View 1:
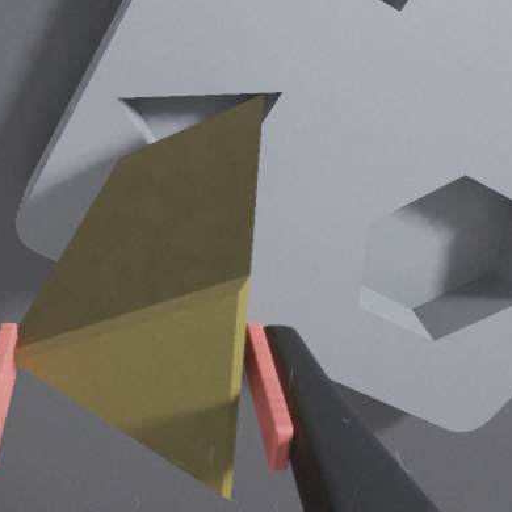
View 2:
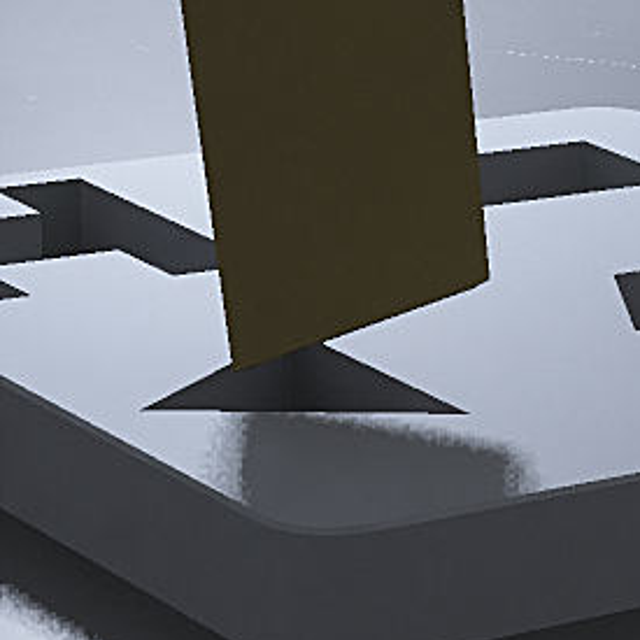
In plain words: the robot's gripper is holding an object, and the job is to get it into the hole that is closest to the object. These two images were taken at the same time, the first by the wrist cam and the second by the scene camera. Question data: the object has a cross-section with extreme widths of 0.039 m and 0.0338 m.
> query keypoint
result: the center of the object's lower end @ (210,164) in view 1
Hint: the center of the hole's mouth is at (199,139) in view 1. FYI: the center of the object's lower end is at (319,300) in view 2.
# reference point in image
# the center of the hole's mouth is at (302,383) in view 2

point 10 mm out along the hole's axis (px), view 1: (204,155)
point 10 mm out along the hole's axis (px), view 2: (302,311)
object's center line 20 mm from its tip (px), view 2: (302,164)
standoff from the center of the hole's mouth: 11.5 mm
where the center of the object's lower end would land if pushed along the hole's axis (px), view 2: (319,383)
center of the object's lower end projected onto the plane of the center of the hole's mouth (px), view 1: (204,145)

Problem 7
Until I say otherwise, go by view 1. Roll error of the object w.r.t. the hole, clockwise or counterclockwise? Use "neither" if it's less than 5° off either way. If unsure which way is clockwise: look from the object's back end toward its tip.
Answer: counterclockwise

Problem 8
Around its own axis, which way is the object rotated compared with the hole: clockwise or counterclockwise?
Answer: counterclockwise

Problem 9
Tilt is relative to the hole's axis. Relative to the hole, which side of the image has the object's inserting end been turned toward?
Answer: Right

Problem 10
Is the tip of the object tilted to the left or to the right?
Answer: The tip is tilted to the right.

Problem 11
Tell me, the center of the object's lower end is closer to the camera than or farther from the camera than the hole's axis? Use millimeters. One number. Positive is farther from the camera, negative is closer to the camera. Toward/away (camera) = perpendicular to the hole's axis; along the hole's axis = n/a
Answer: +2.1

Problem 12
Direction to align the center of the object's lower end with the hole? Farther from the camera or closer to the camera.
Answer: closer
